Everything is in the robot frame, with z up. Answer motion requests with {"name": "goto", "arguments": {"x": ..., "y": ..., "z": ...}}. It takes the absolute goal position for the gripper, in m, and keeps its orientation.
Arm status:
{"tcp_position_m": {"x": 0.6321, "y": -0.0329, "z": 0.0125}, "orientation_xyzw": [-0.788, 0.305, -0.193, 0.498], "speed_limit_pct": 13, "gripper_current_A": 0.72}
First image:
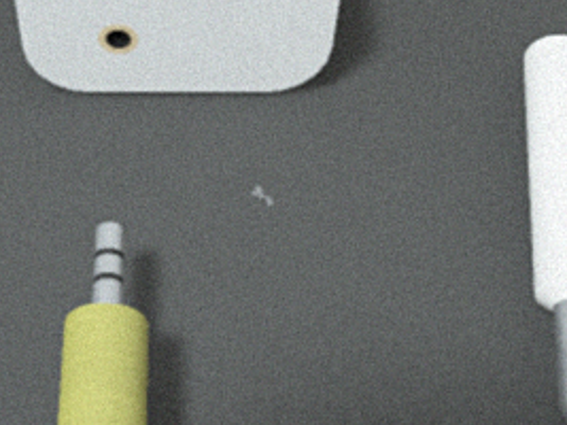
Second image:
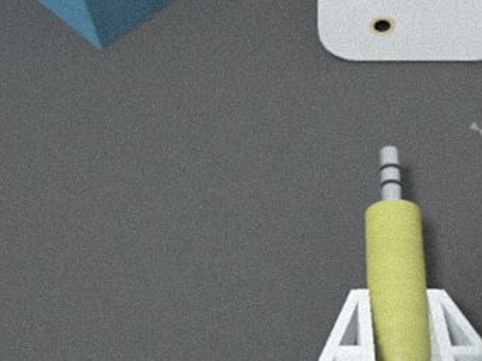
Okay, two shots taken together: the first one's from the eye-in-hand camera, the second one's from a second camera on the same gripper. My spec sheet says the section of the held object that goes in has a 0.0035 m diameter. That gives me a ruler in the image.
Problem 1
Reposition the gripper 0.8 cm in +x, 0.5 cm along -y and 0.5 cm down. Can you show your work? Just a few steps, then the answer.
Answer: Now at {"x": 0.6321, "y": -0.0329, "z": 0.0125}
Move by {"x": 0.0080, "y": -0.0050, "z": -0.0050}
x: 0.6321 + 0.0080 = 0.6401
y: -0.0329 - 0.0050 = -0.0379
z: 0.0125 - 0.0050 = 0.0075
So: {"name": "goto", "arguments": {"x": 0.6401, "y": -0.0379, "z": 0.0075}}
